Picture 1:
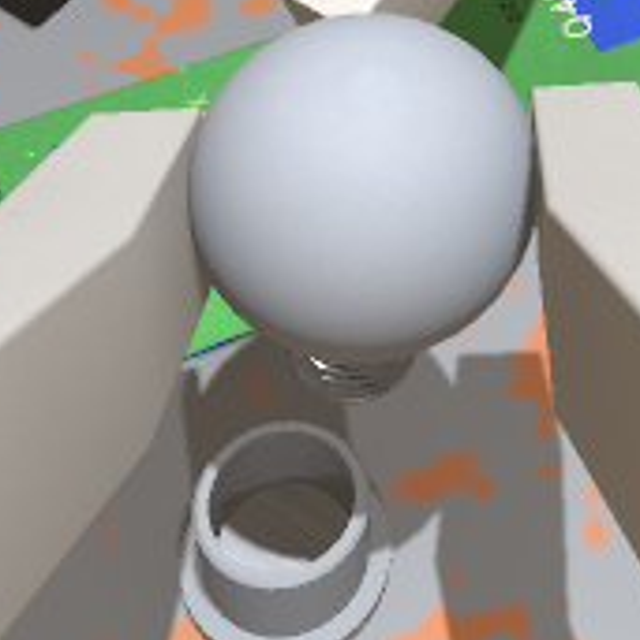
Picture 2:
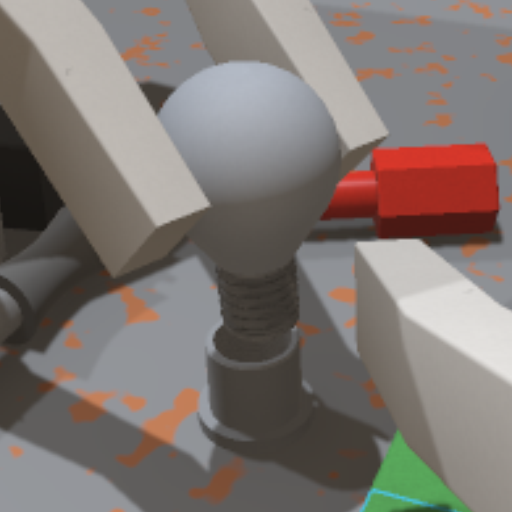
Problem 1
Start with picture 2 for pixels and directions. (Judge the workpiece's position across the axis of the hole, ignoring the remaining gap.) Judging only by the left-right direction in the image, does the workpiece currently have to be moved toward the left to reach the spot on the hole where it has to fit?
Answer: Yes

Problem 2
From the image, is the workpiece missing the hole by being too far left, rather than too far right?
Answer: No

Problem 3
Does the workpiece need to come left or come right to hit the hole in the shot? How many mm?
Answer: Left, 2 mm

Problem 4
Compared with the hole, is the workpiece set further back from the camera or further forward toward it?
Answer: Further forward

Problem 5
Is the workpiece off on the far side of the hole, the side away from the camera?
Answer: No

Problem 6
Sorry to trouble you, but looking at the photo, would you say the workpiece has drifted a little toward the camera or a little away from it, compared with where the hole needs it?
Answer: toward

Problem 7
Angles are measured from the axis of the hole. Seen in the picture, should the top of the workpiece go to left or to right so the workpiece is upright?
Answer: right

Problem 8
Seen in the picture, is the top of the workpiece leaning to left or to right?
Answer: left
